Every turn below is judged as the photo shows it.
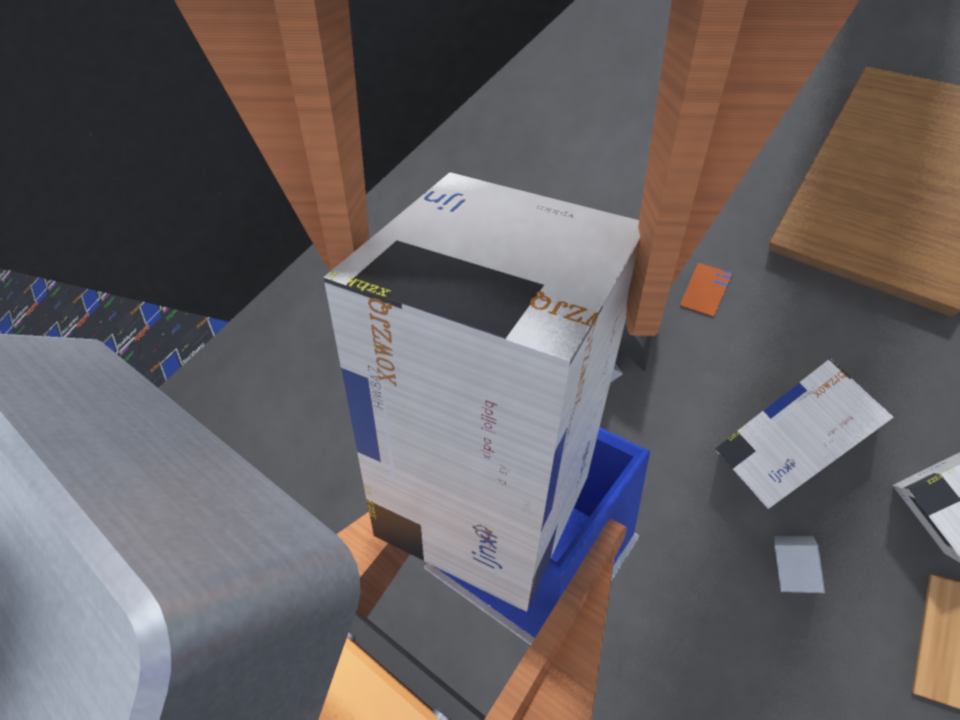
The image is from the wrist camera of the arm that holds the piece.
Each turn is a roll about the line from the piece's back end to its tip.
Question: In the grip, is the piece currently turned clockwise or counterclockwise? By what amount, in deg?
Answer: clockwise, 24 deg
